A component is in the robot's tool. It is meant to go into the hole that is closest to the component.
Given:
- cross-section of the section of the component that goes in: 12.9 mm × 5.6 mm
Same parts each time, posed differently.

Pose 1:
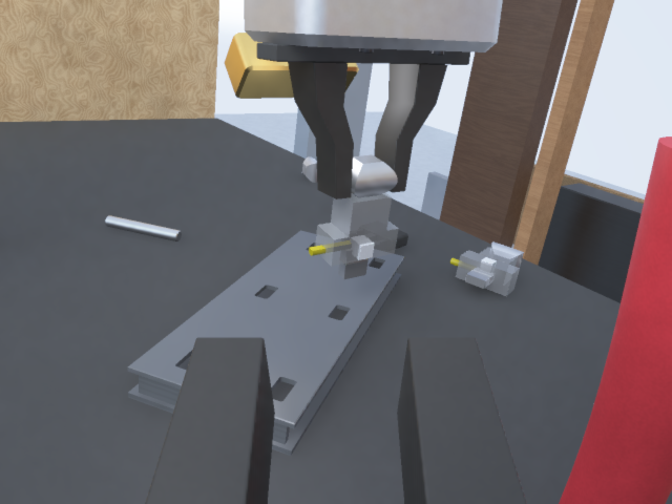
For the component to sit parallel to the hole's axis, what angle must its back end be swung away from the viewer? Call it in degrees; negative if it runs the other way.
5

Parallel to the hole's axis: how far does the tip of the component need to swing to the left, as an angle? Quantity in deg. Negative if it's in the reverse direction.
1
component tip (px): [352, 274]
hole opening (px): [339, 312]
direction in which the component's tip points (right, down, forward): [-0.10, 0.88, 0.47]

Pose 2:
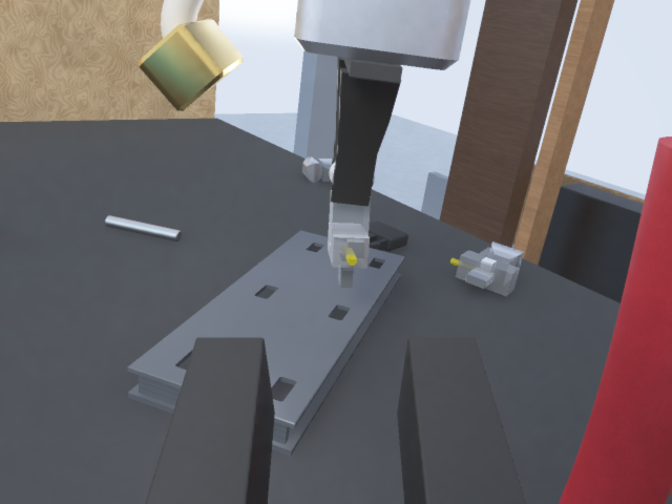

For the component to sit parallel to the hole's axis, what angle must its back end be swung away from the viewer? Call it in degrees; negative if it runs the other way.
-10

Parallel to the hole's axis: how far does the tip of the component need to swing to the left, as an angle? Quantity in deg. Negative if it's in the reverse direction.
5
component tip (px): [344, 283]
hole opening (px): [339, 312]
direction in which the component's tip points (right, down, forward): [-0.05, 0.97, 0.23]

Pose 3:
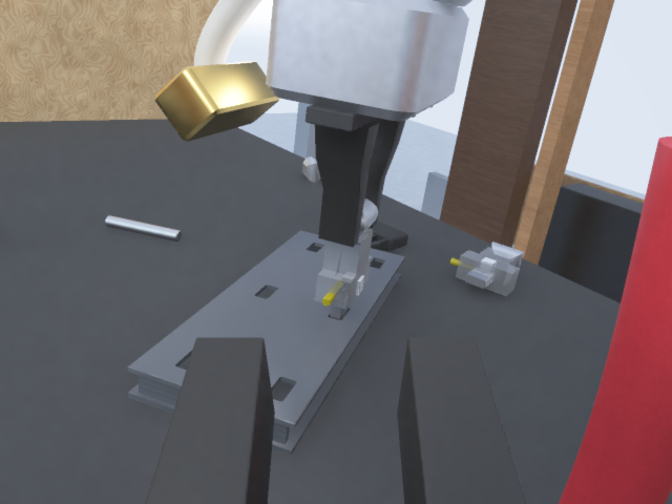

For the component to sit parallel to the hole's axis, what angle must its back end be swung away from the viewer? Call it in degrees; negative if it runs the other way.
0

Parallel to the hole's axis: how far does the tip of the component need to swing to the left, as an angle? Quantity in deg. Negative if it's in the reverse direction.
0
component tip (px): [339, 312]
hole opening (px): [339, 312]
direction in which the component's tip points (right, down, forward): [-0.12, 0.91, 0.39]

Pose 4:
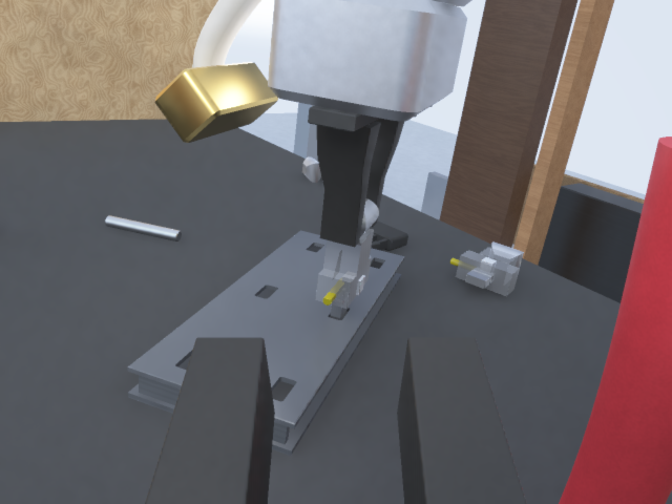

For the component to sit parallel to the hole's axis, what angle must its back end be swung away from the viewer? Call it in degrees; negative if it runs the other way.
0

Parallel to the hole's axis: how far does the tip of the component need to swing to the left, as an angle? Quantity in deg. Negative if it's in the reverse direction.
0
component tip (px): [339, 311]
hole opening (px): [339, 312]
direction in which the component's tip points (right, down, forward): [-0.13, 0.91, 0.39]
